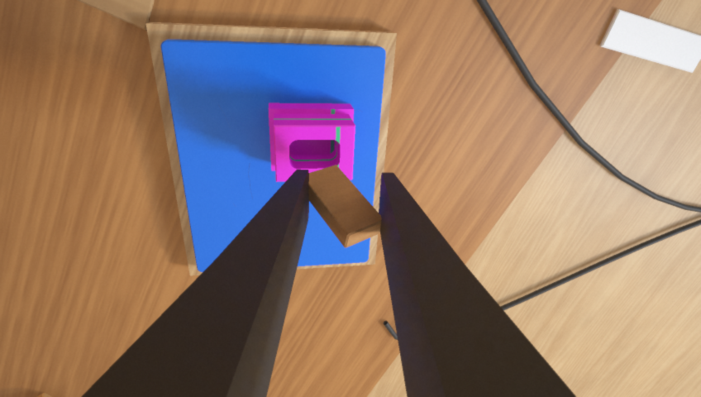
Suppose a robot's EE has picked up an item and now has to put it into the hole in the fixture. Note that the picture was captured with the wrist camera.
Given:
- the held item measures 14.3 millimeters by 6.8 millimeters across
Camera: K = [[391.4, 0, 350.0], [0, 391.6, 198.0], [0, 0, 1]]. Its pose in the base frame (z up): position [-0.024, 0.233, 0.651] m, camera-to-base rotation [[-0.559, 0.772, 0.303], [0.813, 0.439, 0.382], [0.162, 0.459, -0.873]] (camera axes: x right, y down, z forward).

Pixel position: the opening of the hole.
[315, 154]
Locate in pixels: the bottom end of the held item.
[317, 176]
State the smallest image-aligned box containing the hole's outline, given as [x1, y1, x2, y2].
[289, 139, 340, 168]
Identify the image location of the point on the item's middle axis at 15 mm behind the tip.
[341, 204]
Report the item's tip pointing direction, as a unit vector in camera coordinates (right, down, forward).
[-0.55, -0.65, 0.53]
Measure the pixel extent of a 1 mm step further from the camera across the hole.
2.5
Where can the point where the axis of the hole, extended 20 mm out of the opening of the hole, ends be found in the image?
[320, 176]
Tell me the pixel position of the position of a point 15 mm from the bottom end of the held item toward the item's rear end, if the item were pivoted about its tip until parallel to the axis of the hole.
[322, 195]
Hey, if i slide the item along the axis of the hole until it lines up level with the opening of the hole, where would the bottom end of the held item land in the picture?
[314, 161]
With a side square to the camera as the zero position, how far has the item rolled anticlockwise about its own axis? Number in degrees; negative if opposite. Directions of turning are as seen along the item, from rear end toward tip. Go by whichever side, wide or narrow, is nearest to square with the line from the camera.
-34
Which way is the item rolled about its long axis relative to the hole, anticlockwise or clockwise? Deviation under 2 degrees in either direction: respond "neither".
neither
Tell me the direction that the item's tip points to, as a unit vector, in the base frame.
[-0.04, -0.53, -0.85]
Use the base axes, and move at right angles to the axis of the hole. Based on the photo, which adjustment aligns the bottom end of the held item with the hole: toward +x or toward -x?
-x
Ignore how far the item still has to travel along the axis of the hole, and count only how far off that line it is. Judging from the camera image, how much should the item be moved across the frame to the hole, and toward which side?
0.7 mm toward the right
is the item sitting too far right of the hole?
no
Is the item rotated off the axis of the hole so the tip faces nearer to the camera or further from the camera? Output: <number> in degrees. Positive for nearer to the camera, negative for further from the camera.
25
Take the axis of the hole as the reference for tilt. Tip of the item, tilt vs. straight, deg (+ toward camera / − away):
25°
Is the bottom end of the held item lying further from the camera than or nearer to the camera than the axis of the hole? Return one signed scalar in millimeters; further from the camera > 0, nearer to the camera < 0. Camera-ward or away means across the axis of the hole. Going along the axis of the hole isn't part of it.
2.6
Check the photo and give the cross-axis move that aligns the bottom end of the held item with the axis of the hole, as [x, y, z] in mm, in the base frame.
[-2.3, -1.3, 0.0]
